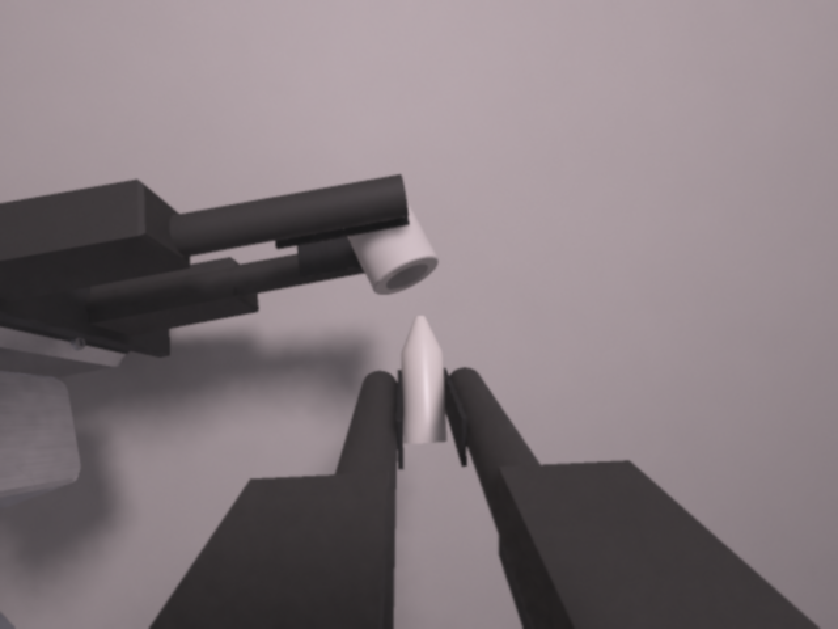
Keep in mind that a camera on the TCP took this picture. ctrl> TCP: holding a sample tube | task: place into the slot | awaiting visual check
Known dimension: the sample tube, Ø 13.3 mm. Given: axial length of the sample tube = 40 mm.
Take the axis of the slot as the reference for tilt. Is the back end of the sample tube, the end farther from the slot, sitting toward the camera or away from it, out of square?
Toward the camera

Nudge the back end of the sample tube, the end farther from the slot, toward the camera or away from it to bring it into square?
Away from it

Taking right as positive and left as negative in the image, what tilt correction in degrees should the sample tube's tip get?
-23°

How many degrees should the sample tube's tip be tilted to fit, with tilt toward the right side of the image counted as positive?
-23°

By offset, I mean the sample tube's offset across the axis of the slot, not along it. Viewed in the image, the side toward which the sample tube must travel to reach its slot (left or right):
Right

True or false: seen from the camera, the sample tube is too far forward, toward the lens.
False
